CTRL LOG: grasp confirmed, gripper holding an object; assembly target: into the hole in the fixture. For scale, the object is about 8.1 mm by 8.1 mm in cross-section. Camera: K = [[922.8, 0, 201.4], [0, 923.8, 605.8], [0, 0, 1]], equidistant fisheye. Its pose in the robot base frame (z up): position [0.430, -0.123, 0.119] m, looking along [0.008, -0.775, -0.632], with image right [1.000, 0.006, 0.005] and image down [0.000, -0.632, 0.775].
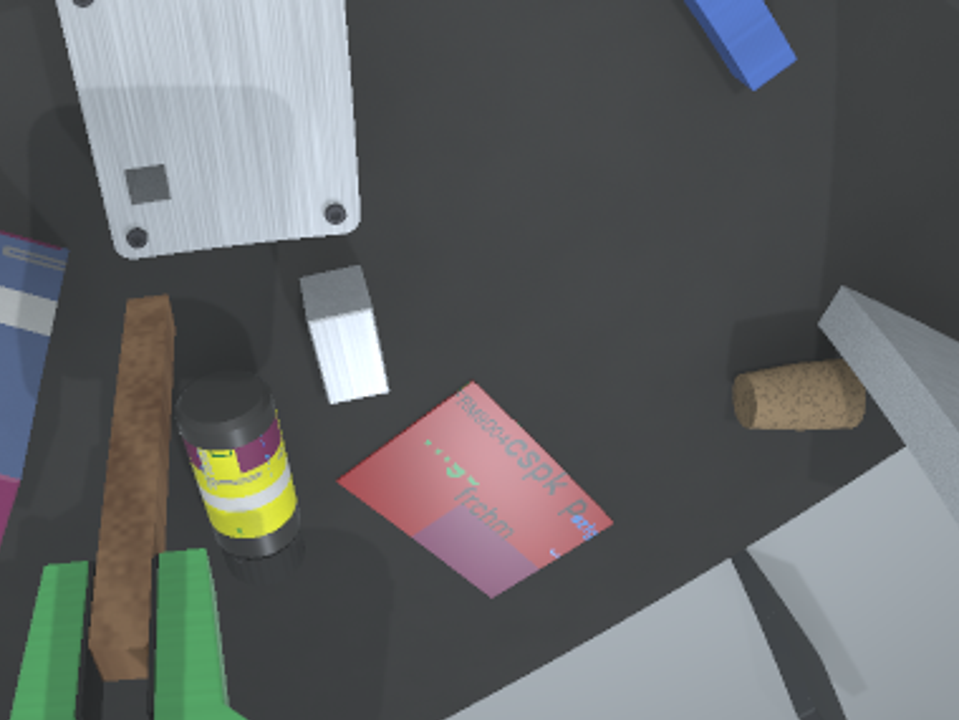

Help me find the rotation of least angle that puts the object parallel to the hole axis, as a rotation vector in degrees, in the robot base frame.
[-1, 1, 0]
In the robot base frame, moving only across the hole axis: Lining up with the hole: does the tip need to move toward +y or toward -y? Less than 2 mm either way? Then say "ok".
+y
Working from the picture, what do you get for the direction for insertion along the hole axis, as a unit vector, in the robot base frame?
[0.00, 0.00, -1.00]
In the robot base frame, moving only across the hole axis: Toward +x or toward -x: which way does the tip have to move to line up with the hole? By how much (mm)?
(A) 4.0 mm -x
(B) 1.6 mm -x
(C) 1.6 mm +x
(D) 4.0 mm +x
B
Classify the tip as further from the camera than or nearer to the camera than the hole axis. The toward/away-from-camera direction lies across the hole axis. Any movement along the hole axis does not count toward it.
further
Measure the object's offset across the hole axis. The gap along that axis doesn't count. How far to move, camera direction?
14.2 mm toward the camera.
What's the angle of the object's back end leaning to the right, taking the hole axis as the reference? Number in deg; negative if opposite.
-1
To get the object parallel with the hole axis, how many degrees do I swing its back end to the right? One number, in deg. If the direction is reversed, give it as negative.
1
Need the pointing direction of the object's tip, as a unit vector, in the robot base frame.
[0.01, 0.01, -1.00]
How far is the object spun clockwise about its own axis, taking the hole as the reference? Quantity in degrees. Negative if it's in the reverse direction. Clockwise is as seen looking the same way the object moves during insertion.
0
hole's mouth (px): (147, 184)
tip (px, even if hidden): (151, 312)
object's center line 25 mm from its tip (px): (144, 389)
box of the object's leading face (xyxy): [130, 295, 172, 329]
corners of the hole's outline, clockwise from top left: (124, 170), (164, 164), (170, 199), (131, 205)
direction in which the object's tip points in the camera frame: [0.01, -0.78, 0.62]
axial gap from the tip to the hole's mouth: 29.7 mm
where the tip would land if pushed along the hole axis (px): (156, 242)
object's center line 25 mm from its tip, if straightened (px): (146, 388)
